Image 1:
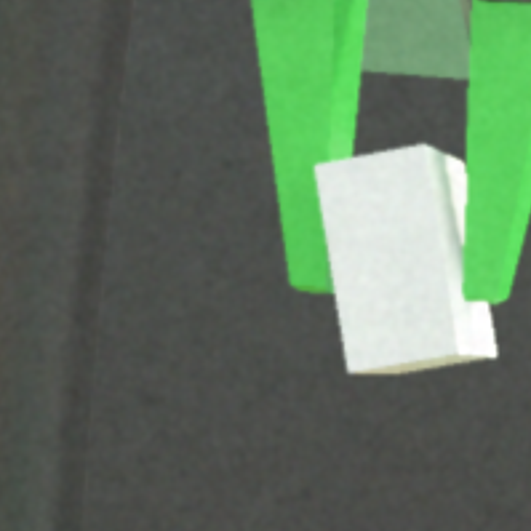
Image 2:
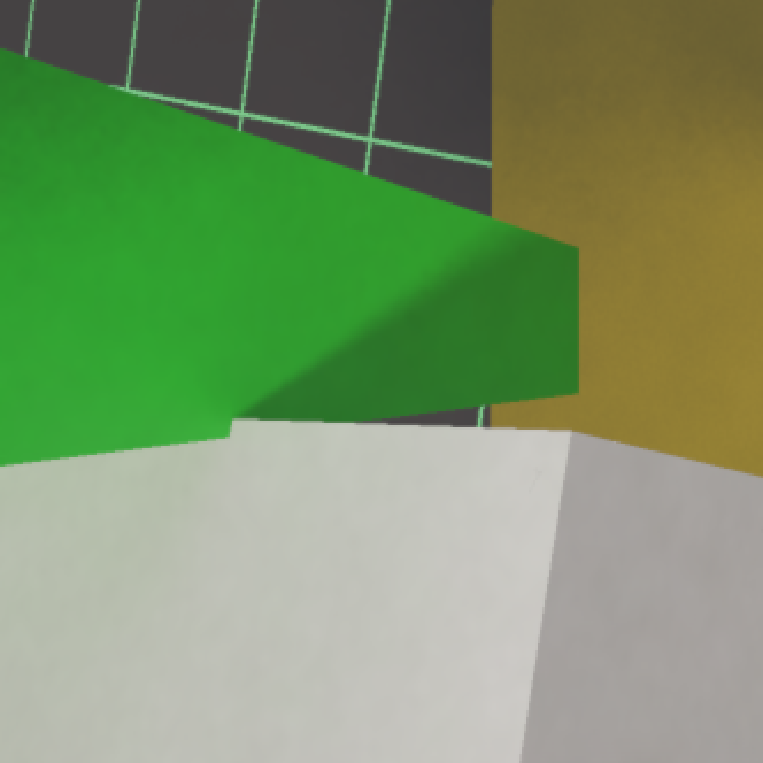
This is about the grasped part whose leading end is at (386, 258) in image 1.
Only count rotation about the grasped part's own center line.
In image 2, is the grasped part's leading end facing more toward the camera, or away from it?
Away
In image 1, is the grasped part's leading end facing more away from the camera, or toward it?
Toward
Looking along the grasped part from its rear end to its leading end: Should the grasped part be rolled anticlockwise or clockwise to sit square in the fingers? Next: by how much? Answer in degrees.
Anticlockwise, 14°
